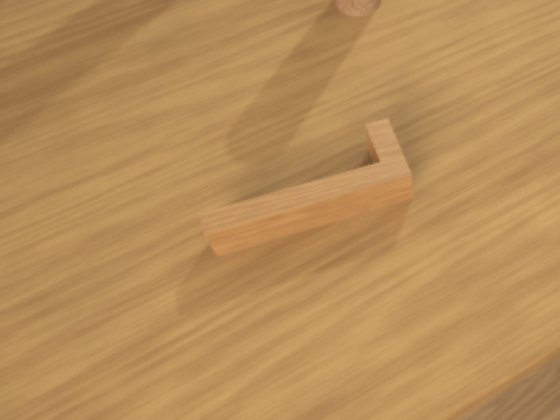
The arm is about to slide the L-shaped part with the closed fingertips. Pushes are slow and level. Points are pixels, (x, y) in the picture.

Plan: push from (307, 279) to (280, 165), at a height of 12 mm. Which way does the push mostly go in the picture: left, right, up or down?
up

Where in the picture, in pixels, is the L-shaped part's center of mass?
(327, 194)

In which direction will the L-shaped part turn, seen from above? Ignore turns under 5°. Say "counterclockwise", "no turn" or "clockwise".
clockwise
